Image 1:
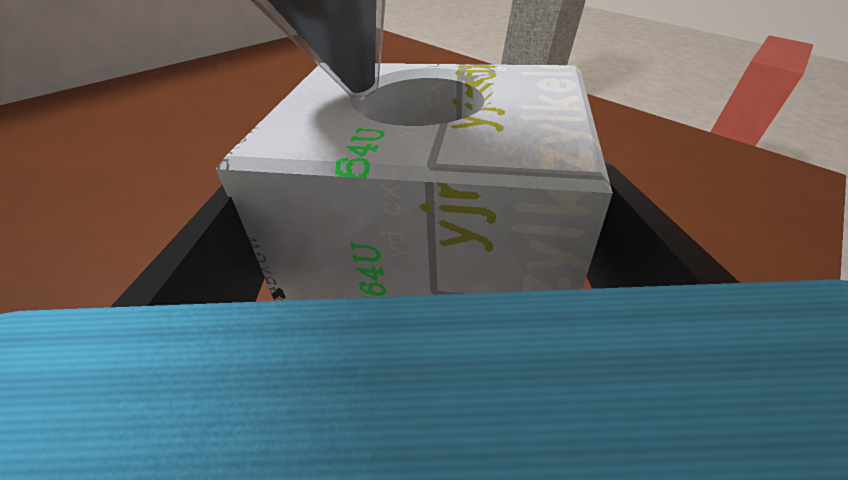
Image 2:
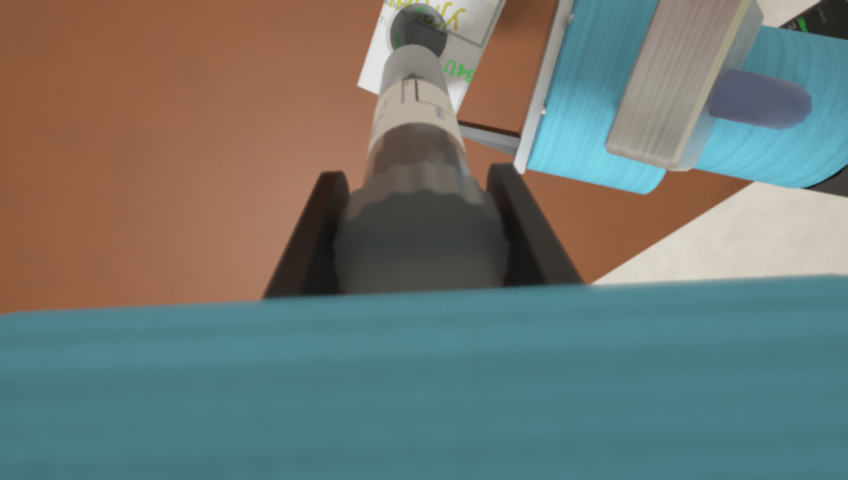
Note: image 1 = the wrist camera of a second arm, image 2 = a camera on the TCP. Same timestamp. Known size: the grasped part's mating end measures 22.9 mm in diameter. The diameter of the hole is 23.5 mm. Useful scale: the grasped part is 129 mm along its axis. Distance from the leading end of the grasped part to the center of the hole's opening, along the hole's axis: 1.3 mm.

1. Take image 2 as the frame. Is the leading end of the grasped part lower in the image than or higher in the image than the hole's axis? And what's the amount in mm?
10.4 mm lower

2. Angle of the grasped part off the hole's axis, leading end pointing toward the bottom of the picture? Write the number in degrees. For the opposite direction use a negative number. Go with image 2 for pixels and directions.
-12

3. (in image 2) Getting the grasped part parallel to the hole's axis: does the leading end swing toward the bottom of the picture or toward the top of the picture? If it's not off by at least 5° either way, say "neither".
down

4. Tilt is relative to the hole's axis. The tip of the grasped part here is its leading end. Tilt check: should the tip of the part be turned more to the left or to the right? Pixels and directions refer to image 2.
right
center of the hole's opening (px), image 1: [421, 93]
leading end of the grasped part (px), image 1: [363, 89]
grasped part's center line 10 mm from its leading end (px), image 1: [343, 35]
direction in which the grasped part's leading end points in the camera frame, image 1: [0.24, 0.62, 0.75]
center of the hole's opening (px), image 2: [418, 35]
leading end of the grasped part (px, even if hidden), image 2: [412, 64]
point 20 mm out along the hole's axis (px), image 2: [413, 33]
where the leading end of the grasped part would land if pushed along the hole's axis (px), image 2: [412, 64]
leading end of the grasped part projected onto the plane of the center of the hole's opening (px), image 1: [364, 95]
